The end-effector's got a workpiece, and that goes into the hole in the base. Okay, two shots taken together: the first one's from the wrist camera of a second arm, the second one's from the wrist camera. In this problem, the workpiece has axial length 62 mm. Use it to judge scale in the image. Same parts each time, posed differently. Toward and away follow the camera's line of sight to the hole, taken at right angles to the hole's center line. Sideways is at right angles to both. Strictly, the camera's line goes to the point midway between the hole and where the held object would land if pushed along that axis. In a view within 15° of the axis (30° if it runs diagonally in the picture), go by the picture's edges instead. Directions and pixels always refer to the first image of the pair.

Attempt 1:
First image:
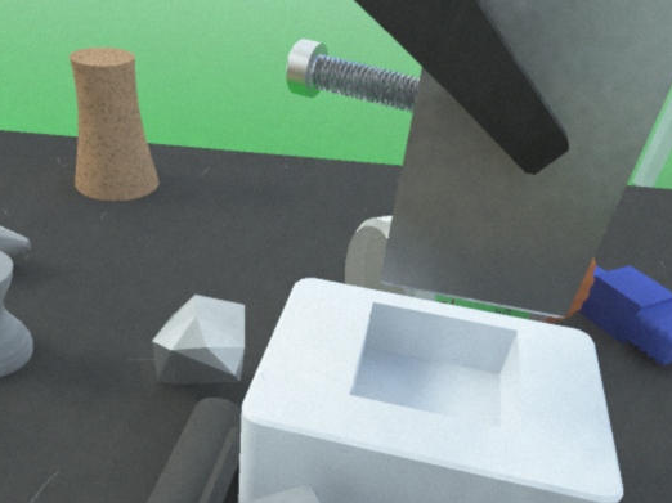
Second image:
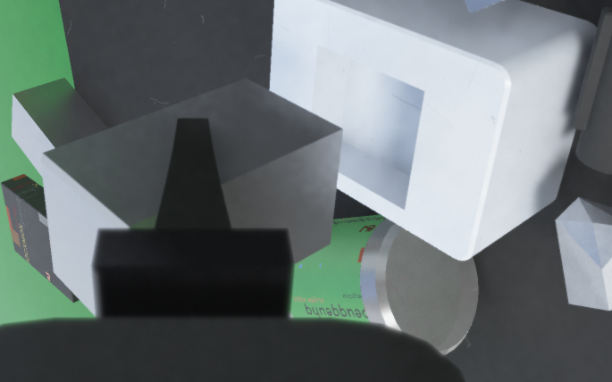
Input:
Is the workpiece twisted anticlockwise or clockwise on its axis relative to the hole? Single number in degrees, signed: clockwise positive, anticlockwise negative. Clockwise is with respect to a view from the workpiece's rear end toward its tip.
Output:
0.0

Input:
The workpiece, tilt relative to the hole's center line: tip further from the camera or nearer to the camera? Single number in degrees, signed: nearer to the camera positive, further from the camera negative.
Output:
0.0

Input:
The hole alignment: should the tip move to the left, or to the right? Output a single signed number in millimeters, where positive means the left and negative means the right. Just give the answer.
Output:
0

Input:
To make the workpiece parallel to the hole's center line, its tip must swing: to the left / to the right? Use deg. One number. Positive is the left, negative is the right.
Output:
0.0

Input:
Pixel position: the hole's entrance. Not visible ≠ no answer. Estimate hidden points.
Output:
[439, 360]

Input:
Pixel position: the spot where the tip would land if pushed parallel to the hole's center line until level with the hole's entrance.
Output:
[439, 360]

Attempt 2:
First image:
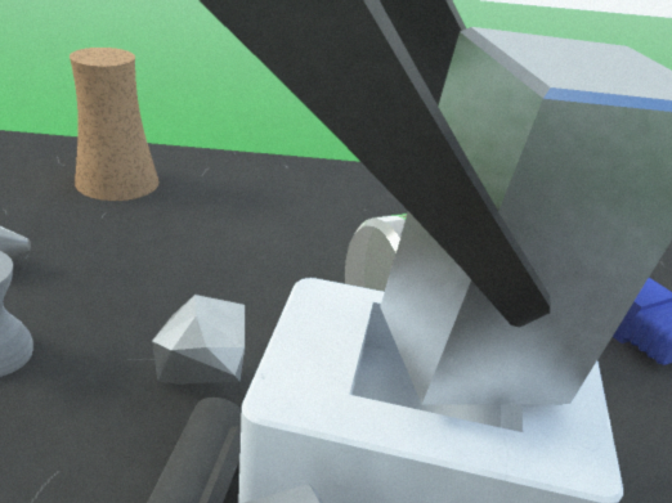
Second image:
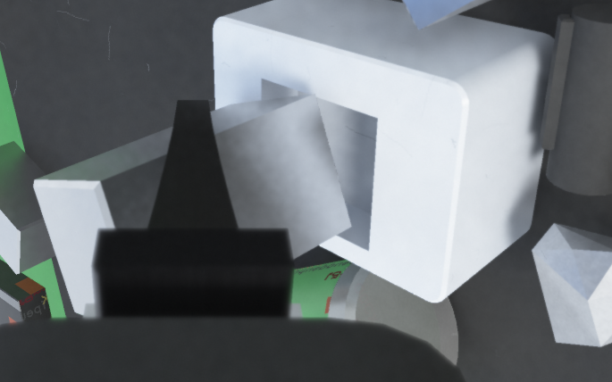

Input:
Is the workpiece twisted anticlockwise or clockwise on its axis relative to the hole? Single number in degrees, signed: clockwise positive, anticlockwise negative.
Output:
-22.2

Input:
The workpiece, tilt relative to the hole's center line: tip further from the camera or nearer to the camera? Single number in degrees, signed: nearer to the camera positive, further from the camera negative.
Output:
1.5

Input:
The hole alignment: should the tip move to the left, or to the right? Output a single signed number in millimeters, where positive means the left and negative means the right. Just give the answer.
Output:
6

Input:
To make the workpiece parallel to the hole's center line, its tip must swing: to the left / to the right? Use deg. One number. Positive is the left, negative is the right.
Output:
-3.5

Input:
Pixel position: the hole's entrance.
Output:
[439, 360]

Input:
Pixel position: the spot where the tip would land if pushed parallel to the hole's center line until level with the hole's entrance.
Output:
[464, 364]
